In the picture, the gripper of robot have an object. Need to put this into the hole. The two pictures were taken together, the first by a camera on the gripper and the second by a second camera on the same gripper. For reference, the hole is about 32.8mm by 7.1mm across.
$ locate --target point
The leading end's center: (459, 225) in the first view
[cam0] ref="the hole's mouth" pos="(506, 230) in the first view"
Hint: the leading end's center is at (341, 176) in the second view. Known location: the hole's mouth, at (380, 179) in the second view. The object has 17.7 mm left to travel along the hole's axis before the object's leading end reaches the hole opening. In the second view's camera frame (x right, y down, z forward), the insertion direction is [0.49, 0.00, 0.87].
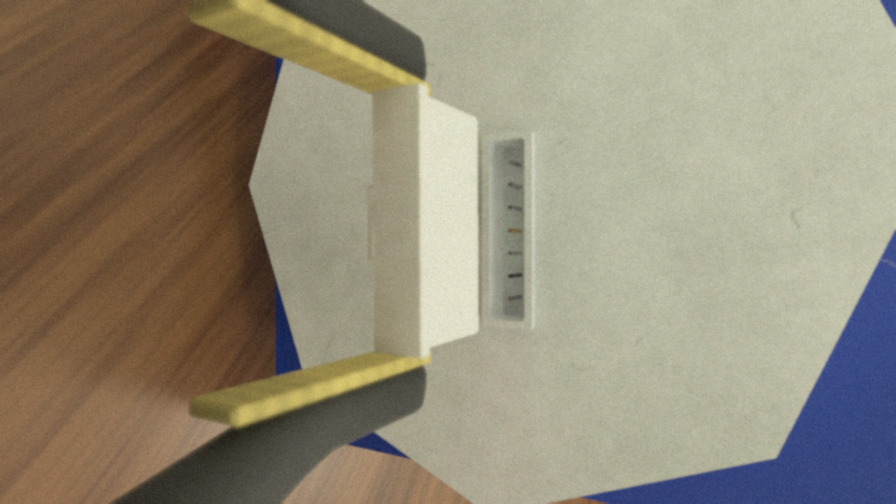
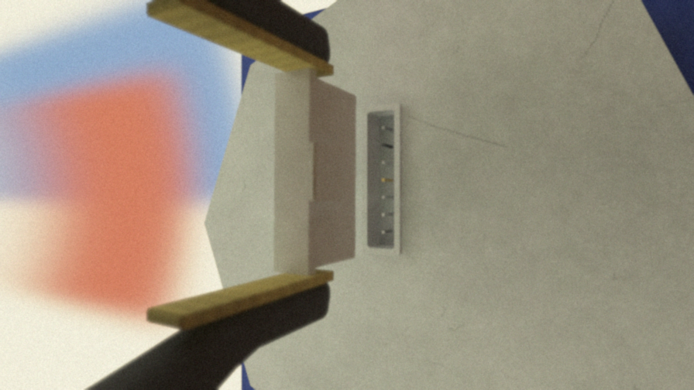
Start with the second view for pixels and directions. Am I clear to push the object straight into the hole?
Yes. It's lined up and straight, so guide it straight in.
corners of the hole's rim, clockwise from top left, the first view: (488, 141), (524, 137), (524, 321), (488, 319)
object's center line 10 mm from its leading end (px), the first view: (423, 223)
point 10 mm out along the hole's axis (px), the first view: (481, 227)
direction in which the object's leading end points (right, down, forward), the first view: [0.49, -0.01, 0.87]
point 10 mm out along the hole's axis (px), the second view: (360, 178)
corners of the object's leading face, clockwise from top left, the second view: (328, 98), (356, 94), (356, 258), (327, 256)
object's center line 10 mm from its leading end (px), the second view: (313, 174)
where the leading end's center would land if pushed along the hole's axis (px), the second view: (380, 179)
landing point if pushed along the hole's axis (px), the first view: (506, 230)

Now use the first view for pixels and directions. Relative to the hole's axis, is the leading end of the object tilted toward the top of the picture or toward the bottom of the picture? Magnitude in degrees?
1 deg up
